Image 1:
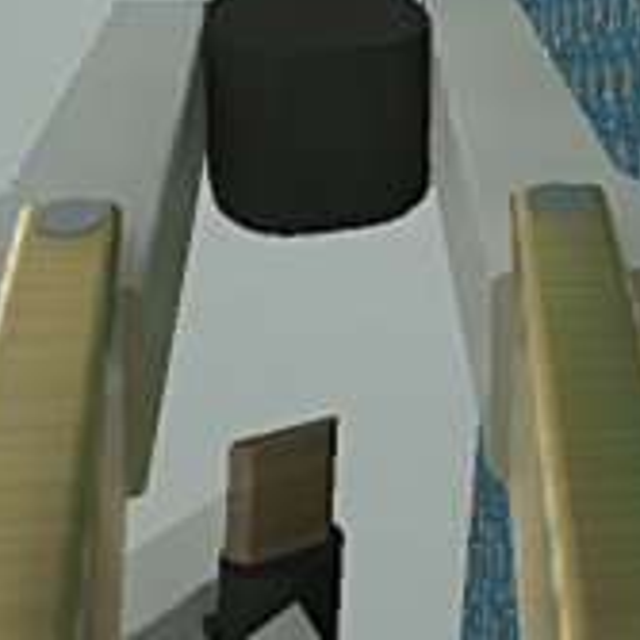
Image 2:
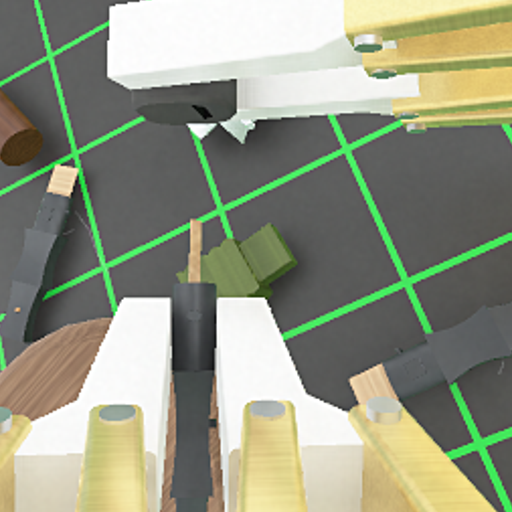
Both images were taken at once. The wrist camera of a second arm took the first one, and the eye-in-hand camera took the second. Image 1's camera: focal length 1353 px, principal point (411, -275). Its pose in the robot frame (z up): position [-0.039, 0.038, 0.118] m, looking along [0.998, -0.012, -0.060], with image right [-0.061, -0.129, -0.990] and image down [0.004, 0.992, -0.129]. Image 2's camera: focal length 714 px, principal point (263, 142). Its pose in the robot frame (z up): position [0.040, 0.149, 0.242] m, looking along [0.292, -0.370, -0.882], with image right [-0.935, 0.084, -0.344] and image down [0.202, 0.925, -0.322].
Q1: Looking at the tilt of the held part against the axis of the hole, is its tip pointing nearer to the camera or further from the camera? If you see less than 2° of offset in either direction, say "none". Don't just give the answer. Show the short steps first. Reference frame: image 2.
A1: If it were straight, the held part would be seen about 85° from end-on
It's seen about 81° from end-on
Its back end leans 85 - 81 = 4° nearer to the camera, so its tip points further from the camera
Answer: further
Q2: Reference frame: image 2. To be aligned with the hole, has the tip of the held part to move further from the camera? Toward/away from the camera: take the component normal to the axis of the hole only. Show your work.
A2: Image 2: tip at (195, 224), hole at (203, 112)
Image 1: tip at (288, 433), hole at (314, 207)
Let g be the gap along the axis, d the offset away from image 2's camera, and s the offset to the right in image 2
s ≈ -1.5 mm
In image 2 it looks 22.8 mm out along the axis: 0.97 g + 0.25 d = 22.8
In image 1 it looks -2.9 mm across the axis (right is positive): 0.92 d + 0.4 s = -2.9
Solving: g = 24.1 mm, d = -2.5 mm
Answer: yes
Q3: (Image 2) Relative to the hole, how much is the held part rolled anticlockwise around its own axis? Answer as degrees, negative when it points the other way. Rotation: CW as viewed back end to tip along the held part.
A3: -13
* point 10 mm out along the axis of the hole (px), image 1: (315, 302)
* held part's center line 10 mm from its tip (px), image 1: (283, 526)
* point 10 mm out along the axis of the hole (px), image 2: (203, 157)
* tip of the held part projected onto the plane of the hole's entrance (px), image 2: (196, 109)
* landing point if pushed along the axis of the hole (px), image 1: (285, 206)
